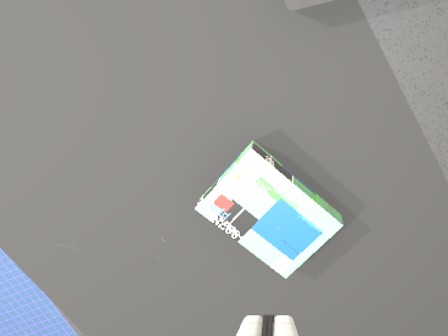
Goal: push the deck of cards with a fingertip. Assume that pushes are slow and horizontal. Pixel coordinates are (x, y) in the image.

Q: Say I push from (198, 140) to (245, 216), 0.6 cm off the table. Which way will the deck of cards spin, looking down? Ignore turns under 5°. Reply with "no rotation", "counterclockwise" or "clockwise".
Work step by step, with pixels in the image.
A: In the image, it goes mostly down.
The center of mass is at (270, 212).
The push's line passes left of the center of mass.
Pushing down, left of the center of mass, turns it counterclockwise.
Answer: counterclockwise
